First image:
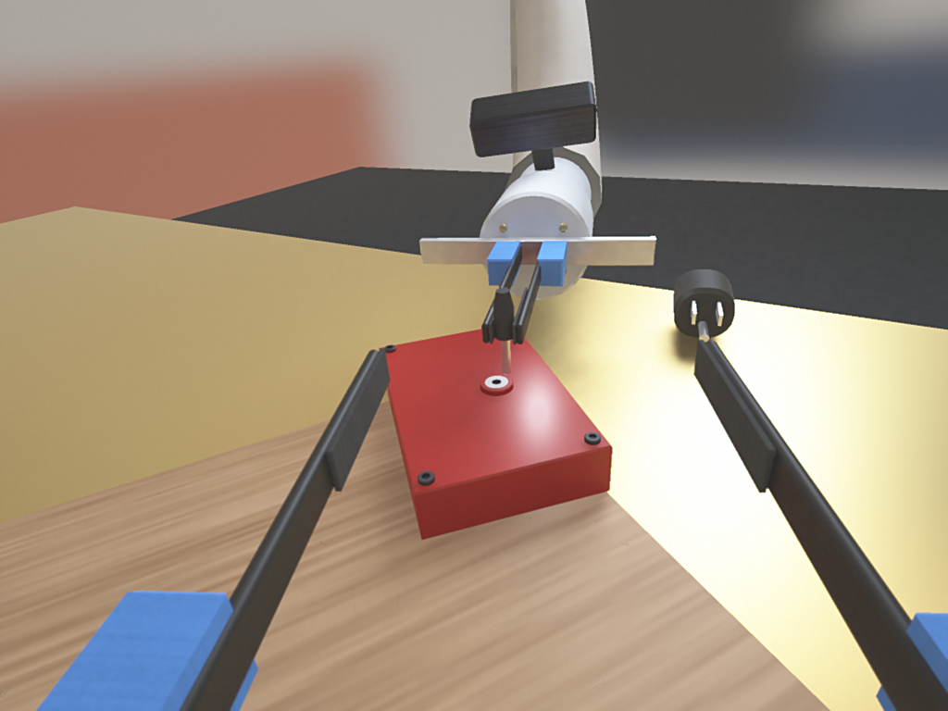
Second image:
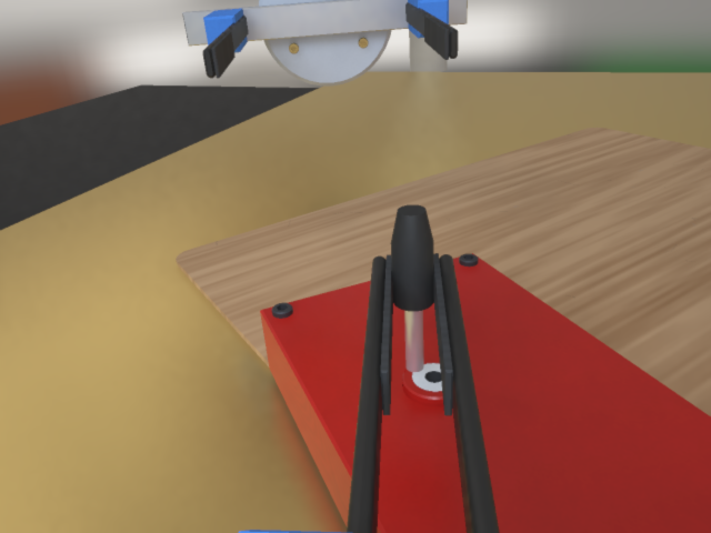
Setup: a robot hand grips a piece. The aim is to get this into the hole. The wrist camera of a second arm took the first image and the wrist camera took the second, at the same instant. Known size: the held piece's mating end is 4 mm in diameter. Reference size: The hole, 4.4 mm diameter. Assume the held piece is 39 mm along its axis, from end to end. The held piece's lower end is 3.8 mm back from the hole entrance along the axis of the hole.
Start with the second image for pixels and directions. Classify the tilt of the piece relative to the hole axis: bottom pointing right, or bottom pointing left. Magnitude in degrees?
right, 0.1 deg

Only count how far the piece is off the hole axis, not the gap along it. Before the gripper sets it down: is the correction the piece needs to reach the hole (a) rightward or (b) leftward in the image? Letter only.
a

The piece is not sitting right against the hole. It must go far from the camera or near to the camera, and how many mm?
Far from the camera, by 2 mm.

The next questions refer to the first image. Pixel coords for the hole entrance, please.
[496, 381]

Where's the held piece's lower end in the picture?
[506, 372]

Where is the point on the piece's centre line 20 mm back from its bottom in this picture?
[504, 332]

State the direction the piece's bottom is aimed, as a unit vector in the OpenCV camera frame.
[0.07, 0.87, 0.49]

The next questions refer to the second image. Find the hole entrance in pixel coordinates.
[434, 376]

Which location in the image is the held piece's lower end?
[414, 368]

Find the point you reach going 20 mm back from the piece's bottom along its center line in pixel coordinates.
[413, 292]

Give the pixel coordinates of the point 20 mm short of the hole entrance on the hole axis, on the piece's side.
[434, 302]

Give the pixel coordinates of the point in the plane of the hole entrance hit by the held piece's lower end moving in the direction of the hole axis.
[415, 381]

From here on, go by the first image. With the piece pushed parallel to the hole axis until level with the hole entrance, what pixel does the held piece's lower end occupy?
[507, 380]

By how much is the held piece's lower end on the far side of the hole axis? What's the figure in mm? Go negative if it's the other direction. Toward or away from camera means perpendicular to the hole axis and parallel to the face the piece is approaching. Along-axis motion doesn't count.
1

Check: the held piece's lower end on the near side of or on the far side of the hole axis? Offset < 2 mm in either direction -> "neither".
neither
